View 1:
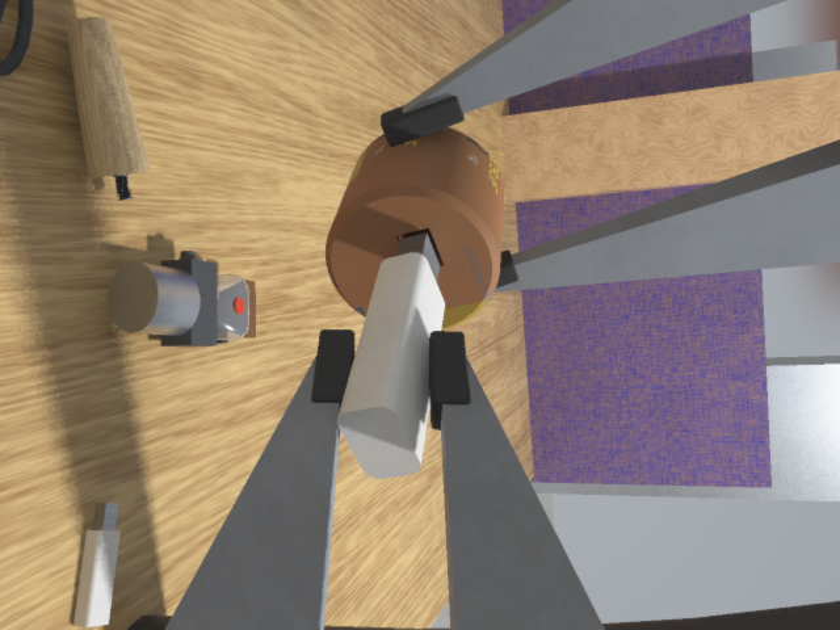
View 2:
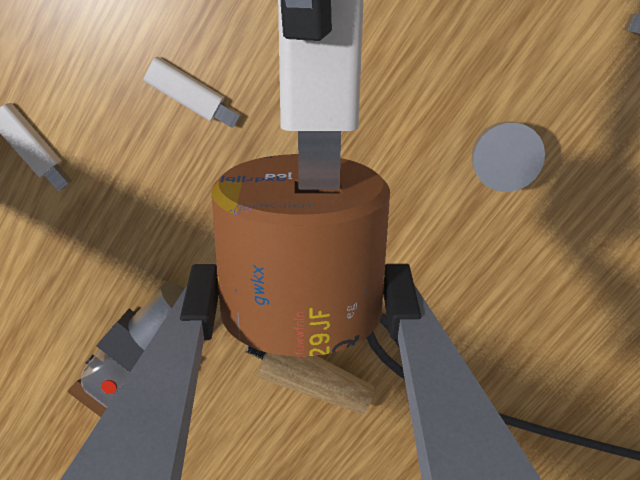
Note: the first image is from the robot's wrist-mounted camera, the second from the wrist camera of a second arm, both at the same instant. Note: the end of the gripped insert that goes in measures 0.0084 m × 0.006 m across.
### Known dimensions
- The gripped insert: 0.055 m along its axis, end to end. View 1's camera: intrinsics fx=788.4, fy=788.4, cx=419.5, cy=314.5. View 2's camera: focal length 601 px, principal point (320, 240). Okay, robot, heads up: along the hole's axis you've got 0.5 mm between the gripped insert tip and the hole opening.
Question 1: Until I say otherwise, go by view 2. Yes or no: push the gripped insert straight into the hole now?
Yes. It's lined up and straight, so guide it straight in.

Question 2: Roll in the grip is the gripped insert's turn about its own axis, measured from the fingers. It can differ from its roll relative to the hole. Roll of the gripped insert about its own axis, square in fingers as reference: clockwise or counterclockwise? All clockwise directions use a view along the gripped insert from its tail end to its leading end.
counterclockwise
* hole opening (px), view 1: (420, 251)
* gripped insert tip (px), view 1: (420, 251)
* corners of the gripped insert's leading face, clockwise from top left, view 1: (401, 239), (426, 232), (439, 263), (414, 269)
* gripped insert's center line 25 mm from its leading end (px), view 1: (404, 324)
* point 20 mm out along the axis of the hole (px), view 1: (408, 307)
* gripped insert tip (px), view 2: (318, 184)
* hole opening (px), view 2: (317, 186)
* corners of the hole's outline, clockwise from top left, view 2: (295, 180), (339, 180), (341, 193), (294, 193)
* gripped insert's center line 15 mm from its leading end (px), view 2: (319, 113)
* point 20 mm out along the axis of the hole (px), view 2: (319, 90)
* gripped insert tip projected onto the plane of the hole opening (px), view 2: (318, 186)
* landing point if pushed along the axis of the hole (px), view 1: (420, 250)
